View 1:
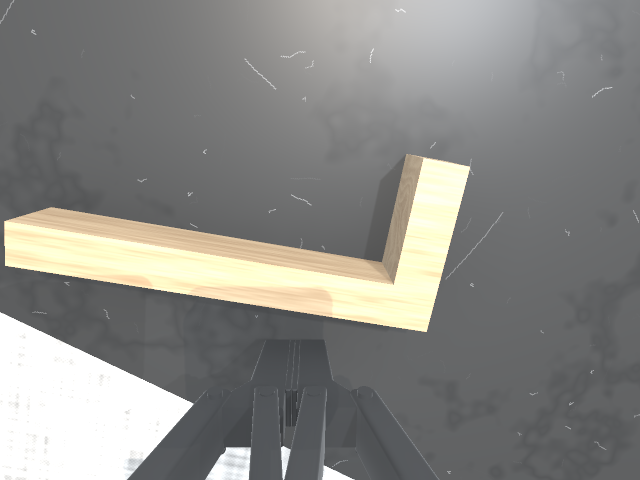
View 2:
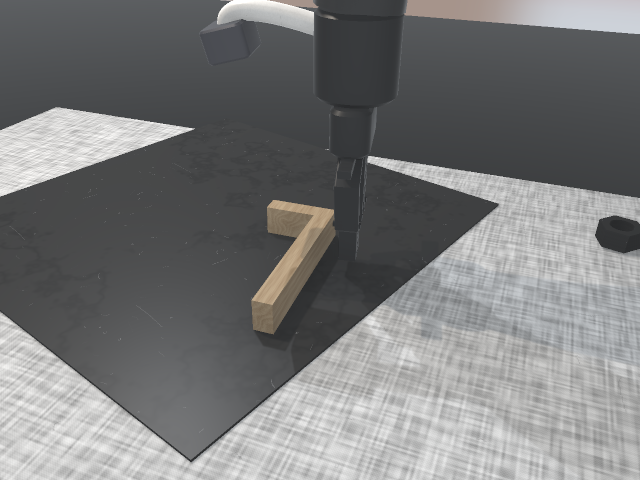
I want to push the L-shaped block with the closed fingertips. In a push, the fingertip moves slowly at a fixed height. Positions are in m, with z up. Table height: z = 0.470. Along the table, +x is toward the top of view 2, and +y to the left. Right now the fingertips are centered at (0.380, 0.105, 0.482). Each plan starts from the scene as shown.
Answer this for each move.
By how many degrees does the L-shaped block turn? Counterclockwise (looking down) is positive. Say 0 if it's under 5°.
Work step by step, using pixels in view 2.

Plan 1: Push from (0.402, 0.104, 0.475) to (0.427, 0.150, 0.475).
Center of mass: (297, 252)
Path: (349, 246) to (294, 230)
Looking along the push, its line passes 0.041 m right of the center of mass.
Pushing on the right turns it counterclockwise.
Answer: 26

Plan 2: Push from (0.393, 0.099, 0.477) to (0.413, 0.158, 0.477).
Center of mass: (297, 252)
Path: (354, 249) to (284, 236)
Looking along the push, its line passes 0.028 m right of the center of mass.
Pushing on the right turns it counterclockwise.
Answer: 28

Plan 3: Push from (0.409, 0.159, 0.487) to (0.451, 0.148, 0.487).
Center of mass: (297, 252)
Path: (283, 228) to (298, 205)
Looking along the push, its line passes 0.020 m left of the center of mass.
Pushing on the left turns it clockwise.
Answer: -7

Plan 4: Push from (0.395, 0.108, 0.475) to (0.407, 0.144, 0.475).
Center of mass: (297, 252)
Path: (343, 249) to (301, 241)
Looking along the push, its line passes 0.028 m right of the center of mass.
Pushing on the right turns it counterclockwise.
Answer: 19
